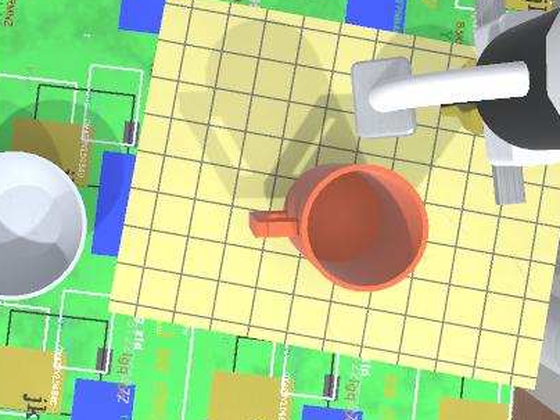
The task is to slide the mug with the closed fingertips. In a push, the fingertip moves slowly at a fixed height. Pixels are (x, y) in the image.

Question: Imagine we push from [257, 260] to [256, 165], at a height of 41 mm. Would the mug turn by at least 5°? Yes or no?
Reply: Yes
